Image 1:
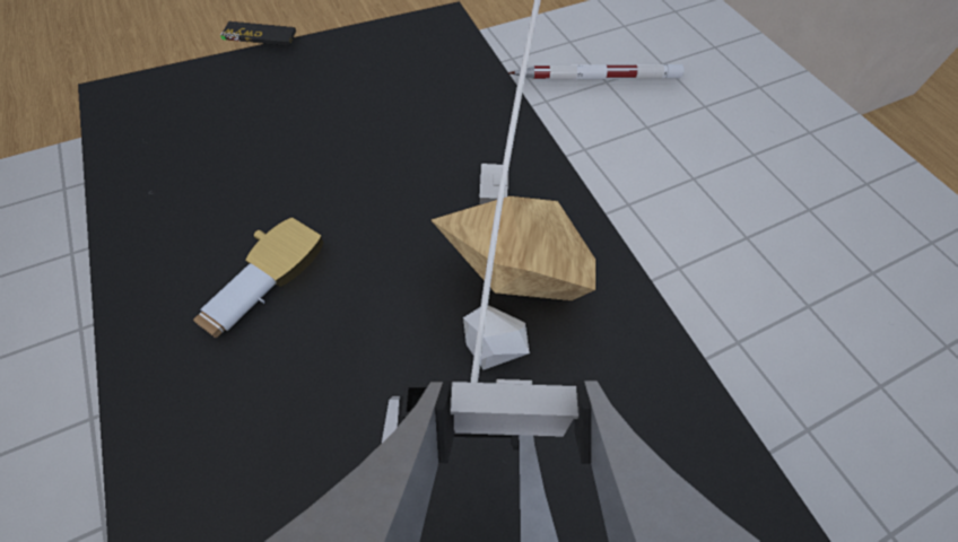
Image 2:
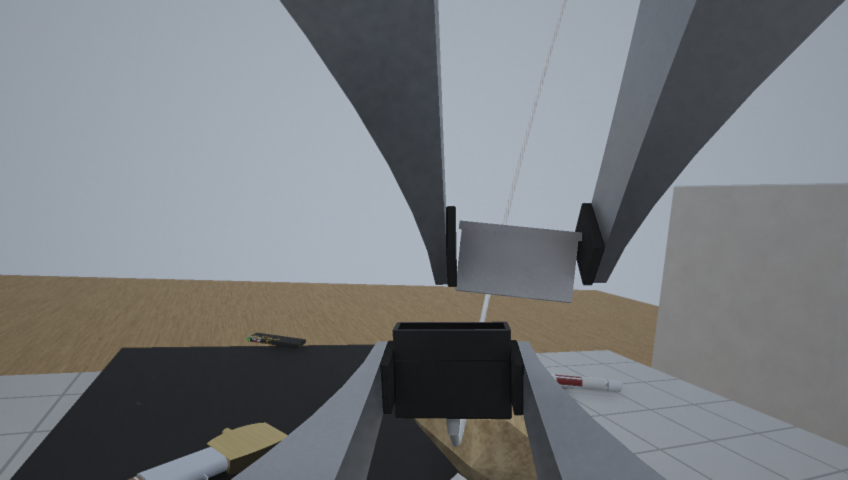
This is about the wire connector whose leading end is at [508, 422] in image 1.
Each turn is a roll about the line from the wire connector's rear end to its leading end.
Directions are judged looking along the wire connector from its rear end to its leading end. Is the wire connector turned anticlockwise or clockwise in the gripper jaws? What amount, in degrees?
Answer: 0.2° anticlockwise
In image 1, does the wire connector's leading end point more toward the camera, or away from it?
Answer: away
